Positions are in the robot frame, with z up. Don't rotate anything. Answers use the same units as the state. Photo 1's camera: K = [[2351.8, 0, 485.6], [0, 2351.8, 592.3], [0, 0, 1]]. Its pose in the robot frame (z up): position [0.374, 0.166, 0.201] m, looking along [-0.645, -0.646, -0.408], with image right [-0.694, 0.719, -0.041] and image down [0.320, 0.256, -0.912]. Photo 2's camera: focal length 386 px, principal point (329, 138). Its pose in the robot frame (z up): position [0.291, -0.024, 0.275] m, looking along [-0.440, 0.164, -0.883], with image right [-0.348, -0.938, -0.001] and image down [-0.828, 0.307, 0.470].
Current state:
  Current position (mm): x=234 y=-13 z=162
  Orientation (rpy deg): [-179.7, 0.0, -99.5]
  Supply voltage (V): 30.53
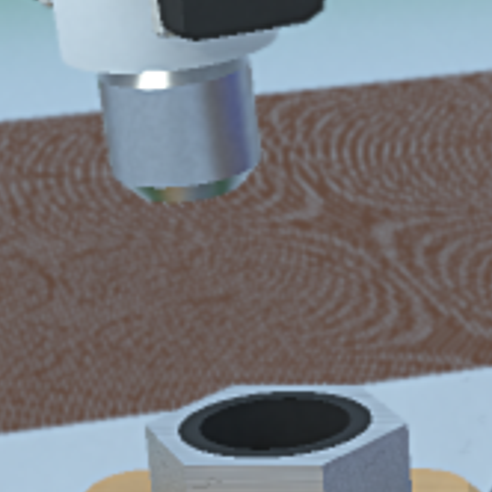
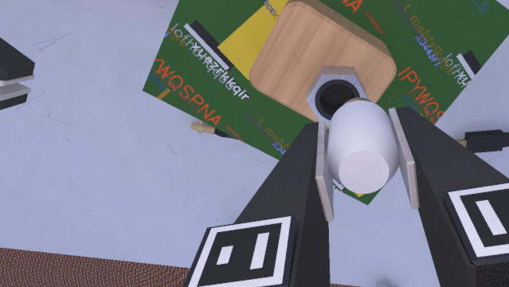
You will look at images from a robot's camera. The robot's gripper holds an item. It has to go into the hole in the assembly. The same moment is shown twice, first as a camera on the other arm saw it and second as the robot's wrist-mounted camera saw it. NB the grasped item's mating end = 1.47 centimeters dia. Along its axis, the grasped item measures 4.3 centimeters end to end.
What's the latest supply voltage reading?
30.53 V
